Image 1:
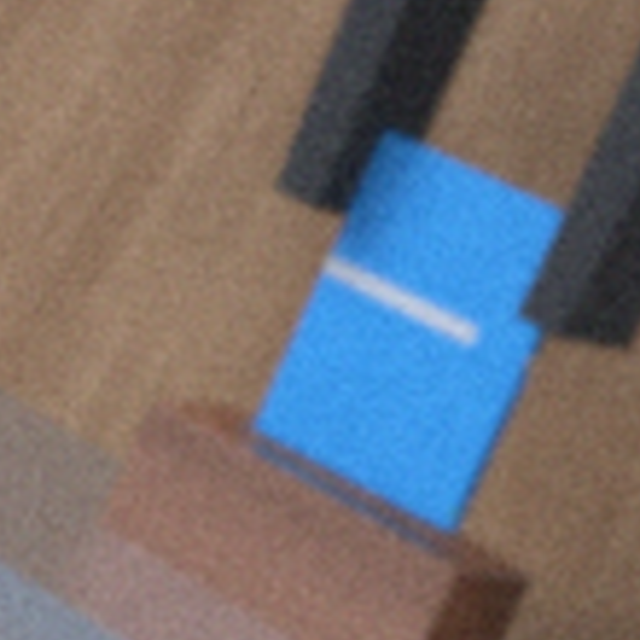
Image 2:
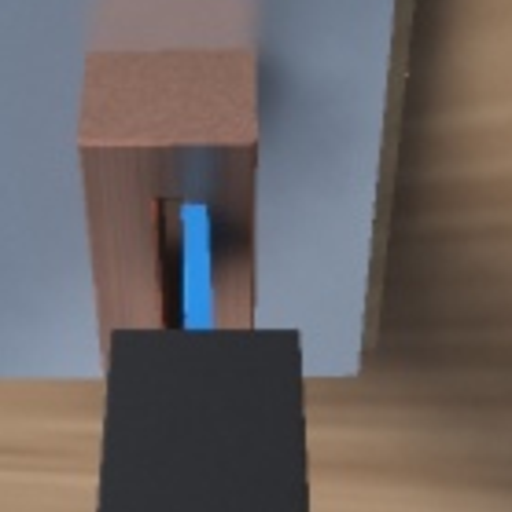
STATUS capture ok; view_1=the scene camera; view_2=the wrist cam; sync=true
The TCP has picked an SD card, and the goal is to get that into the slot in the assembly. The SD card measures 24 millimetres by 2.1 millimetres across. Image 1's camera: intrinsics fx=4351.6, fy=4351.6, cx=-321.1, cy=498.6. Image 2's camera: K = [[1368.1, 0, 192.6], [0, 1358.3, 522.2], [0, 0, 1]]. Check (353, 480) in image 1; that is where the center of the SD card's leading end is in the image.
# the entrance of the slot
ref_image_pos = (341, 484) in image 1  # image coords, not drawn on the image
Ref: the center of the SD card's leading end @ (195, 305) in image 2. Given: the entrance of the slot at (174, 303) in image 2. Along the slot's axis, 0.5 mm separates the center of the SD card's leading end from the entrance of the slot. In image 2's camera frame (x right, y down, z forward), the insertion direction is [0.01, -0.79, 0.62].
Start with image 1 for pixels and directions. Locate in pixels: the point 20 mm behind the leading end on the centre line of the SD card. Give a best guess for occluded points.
(438, 292)

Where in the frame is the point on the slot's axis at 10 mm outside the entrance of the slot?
(384, 391)

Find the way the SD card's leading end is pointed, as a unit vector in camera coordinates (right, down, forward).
[-0.38, 0.90, 0.20]

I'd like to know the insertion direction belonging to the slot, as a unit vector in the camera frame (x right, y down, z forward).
[-0.37, 0.89, 0.25]

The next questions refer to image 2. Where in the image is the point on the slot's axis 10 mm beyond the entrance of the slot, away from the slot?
(172, 377)

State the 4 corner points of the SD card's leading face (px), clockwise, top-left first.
(182, 204), (206, 203), (207, 394), (186, 394)

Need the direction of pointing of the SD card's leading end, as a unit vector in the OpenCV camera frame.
[-0.03, -0.77, 0.64]

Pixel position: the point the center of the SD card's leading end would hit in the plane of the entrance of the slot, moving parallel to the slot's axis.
(195, 302)

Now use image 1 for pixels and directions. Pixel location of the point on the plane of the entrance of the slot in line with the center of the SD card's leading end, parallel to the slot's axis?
(351, 485)

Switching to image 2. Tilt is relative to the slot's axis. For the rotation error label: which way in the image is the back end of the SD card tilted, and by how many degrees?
Right, 2°

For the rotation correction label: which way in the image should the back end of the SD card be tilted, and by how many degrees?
Left, 2°

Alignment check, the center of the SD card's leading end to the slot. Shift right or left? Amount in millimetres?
2.0 mm left

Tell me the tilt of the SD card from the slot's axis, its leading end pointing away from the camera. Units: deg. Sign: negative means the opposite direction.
2

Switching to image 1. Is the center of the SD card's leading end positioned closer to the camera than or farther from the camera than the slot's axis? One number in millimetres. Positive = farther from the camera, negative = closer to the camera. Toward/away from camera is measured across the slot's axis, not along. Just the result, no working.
1.9

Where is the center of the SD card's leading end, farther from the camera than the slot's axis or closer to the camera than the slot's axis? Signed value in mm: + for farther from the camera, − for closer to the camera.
1.9
